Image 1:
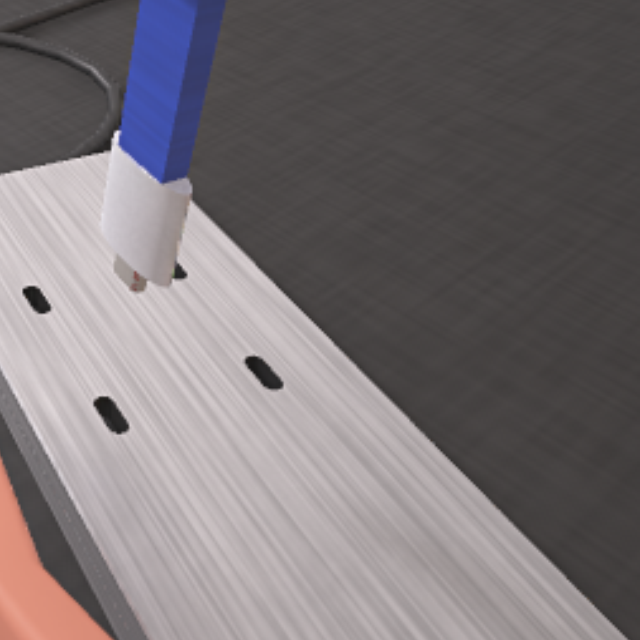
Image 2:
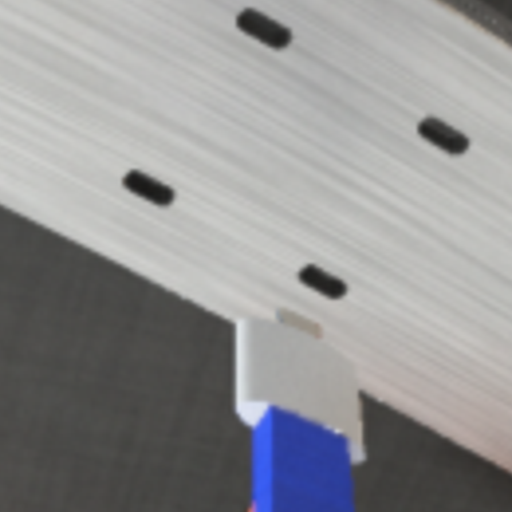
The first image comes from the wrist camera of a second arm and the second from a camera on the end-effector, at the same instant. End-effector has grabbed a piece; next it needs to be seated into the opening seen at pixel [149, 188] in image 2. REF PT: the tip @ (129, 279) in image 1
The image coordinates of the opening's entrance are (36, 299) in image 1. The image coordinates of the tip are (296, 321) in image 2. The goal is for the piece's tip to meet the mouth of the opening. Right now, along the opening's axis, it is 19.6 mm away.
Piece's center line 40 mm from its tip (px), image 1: (178, 18)
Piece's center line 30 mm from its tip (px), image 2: (303, 492)
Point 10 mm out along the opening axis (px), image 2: (145, 230)
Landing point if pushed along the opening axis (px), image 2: (292, 232)
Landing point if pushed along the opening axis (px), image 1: (111, 371)
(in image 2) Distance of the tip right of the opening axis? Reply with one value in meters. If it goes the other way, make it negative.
0.0176
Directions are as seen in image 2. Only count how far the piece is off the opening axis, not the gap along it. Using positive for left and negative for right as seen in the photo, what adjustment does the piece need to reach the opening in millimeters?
+17.6 mm
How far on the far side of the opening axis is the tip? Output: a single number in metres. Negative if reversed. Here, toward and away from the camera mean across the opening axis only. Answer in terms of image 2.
0.0059
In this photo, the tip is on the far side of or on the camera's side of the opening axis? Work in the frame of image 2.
Far side
